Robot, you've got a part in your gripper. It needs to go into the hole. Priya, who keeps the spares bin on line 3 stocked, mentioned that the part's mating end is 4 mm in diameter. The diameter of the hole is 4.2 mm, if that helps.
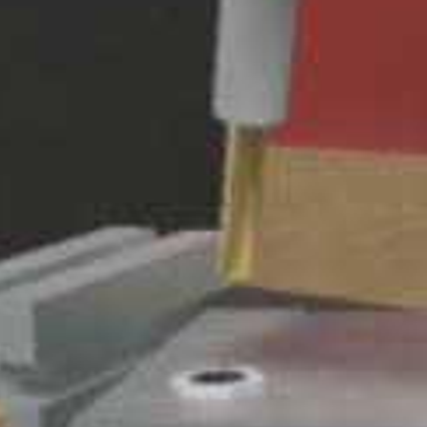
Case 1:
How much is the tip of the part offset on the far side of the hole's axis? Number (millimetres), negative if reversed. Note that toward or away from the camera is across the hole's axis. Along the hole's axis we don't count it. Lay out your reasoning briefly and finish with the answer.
Tip at (236, 276), hole at (218, 377)
Gap along the axis ≈ 10.2 mm
Pushed straight in, it lands at (241, 368)
Its miss has a component of 8.0 px to the far side
Scale that way ≈ 2.18 px/mm
Offset = 8.0 / 2.18 = 3.7 mm
Answer: 3.7

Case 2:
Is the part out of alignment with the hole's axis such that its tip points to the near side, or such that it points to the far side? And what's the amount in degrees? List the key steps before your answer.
If it were straight, the part would be seen about 79° from end-on
It's seen about 67° from end-on
Its top leans 79 - 67 = 12° to the near side, so its tip points to the far side
Answer: 12° to the far side

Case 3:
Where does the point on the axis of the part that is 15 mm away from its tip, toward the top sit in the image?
(247, 141)

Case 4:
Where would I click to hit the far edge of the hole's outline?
(217, 373)

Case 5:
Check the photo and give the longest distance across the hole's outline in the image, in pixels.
39

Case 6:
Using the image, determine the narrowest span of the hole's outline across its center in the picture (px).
9

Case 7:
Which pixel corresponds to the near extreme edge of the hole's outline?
(218, 382)

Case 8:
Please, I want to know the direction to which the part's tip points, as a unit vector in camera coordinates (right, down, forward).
[-0.06, 0.86, 0.50]

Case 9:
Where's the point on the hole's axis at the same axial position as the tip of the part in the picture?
(213, 283)
